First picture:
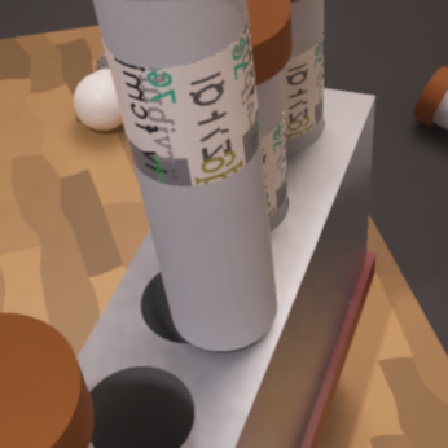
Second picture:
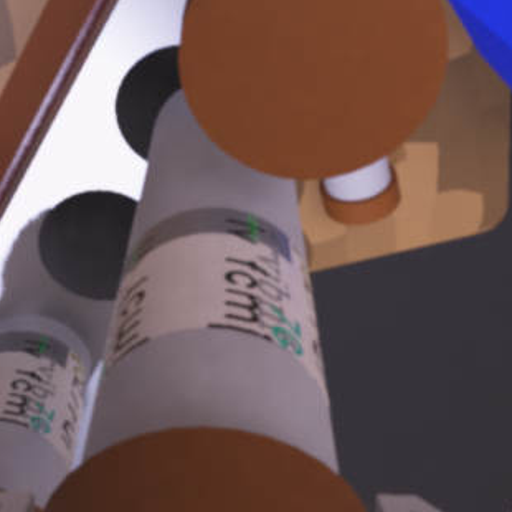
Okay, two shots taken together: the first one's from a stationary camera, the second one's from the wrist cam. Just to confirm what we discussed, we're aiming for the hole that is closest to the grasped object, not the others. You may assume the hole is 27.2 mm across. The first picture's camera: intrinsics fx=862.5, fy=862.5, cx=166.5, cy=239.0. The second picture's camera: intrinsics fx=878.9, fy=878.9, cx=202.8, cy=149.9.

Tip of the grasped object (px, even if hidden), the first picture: [224, 309]
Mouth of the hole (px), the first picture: [193, 300]
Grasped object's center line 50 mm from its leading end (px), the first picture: [198, 161]
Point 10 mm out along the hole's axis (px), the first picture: [188, 275]
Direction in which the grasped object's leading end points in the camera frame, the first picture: [0.16, 0.67, 0.72]
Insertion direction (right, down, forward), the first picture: [0.13, 0.67, 0.73]
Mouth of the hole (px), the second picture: [182, 110]
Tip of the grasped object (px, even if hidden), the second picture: [220, 138]
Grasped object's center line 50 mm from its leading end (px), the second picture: [215, 270]
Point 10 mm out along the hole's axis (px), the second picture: [181, 130]
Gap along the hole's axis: 1.1 mm
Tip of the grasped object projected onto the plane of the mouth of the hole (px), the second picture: [220, 136]
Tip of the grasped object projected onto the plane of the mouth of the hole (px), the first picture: [225, 312]
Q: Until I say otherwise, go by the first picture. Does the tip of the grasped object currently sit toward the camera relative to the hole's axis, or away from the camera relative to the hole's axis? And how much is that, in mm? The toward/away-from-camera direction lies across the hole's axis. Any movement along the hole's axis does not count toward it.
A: Toward, 5.4 mm
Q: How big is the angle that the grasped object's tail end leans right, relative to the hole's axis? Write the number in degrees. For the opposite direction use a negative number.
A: -1
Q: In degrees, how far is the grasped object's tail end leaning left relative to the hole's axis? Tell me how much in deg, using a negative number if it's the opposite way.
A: 1
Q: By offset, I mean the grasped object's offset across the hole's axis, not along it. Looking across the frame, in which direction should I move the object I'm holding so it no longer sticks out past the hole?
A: To the left.
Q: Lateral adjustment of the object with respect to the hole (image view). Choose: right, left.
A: Left
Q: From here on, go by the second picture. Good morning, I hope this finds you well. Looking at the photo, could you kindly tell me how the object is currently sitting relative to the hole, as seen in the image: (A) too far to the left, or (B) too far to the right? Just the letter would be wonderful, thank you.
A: B
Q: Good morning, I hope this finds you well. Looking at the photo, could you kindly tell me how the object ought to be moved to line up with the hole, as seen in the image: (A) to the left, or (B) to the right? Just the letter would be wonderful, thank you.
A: A
